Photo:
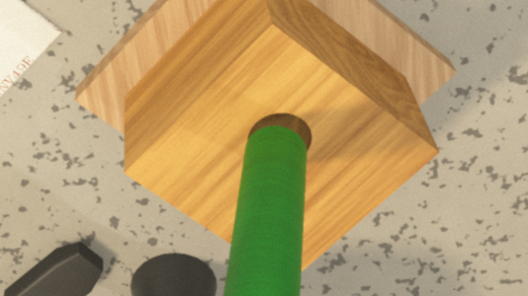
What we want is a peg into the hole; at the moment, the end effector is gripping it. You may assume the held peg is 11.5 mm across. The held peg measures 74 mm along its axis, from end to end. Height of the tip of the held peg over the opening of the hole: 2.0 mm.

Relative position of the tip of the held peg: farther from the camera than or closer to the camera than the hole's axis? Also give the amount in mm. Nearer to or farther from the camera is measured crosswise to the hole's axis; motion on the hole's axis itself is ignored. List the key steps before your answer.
Tip at (276, 148), hole at (279, 140)
Gap along the axis ≈ 2.0 mm
Pushed straight in, it lands at (274, 142)
Its miss has a component of 1.8 px farther from the camera
Scale that way ≈ 4.41 px/mm
Offset = 1.8 / 4.41 = 0.4 mm
So: farther, 0.4 mm
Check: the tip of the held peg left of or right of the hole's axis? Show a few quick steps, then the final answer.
Tip at (276, 148), hole at (279, 140)
Gap along the axis ≈ 2.0 mm
Pushed straight in, it lands at (274, 142)
Its miss has a component of 5.2 px left
Scale that way ≈ 5.36 px/mm
Offset = 5.2 / 5.36 = 1.0 mm
So: left
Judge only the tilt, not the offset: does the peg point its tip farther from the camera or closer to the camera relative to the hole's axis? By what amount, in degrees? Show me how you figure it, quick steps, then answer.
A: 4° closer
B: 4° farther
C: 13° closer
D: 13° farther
Tip at (276, 148)
30 mm back along its center line: (266, 245)
If it were straight, that would be at (298, 252)
The difference has a component of 11.3 px closer to the camera
At about 4.82 px/mm, that's 11.3 / 4.82 = 2.3 mm
Its back end leans asin(2.3 / 30) = 4° that way, so its tip points farther from the camera
So: B
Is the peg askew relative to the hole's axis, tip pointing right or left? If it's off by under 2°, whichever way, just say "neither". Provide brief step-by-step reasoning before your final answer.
Tip at (276, 148)
30 mm back along its center line: (266, 245)
If it were straight, that would be at (298, 252)
The difference has a component of 29.6 px left
At about 6.22 px/mm, that's 29.6 / 6.22 = 4.8 mm
Its back end leans asin(4.8 / 30) = 9° that way, so its tip points right
So: right
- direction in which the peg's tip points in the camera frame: [0.17, -0.45, 0.87]
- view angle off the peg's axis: 31°
